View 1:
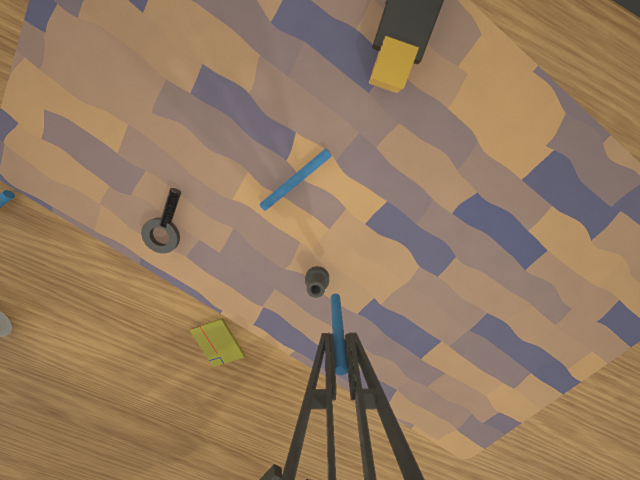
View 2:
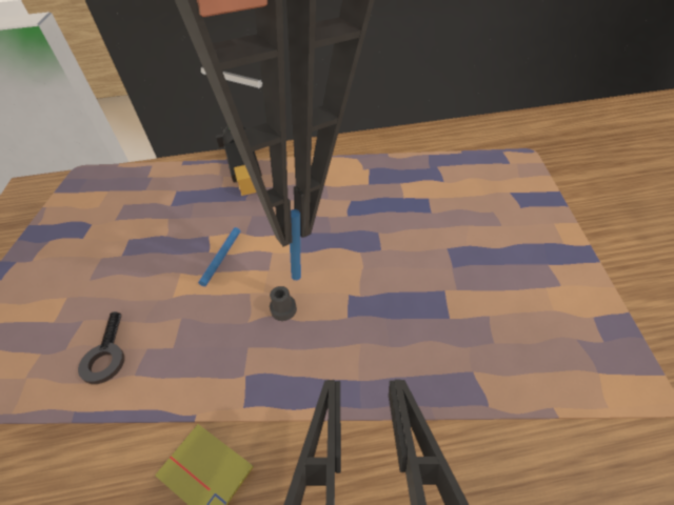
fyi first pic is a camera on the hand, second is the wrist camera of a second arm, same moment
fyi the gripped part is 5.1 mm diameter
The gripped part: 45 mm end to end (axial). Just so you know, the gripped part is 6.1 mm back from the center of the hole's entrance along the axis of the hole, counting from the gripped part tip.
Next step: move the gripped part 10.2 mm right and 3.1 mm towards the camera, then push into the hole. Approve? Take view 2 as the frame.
No. That move goes the wrong way. Swing the gripped part's back end 5.5 degrees left and 4.4 degrees away from the camera, pivoting on its leading end. Shift the gripped part 10.2 mm left and 3.1 mm towards the camera. Then push it straight in.
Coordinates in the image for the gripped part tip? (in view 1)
(335,297)
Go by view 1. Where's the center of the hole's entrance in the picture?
(315,290)
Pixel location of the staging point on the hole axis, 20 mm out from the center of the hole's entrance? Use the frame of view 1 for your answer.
(312,311)
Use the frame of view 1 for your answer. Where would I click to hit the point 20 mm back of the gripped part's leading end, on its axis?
(337,324)
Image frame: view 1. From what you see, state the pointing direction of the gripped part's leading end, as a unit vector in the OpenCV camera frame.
[-0.01, -0.44, 0.90]
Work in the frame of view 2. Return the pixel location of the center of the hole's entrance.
(279,293)
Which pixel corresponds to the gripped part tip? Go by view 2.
(296,276)
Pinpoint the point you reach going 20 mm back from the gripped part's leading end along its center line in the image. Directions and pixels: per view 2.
(295,251)
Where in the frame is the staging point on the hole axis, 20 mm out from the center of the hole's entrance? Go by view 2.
(272,268)
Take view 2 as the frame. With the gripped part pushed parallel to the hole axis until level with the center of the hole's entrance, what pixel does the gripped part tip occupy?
(297,283)
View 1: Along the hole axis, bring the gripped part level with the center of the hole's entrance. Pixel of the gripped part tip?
(335,291)
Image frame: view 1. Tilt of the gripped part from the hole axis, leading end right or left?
Left
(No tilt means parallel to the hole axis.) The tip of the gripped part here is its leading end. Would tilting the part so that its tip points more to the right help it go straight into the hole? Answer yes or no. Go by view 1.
yes
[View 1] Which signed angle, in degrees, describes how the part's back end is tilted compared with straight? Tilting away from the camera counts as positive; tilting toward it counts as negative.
+5.7°
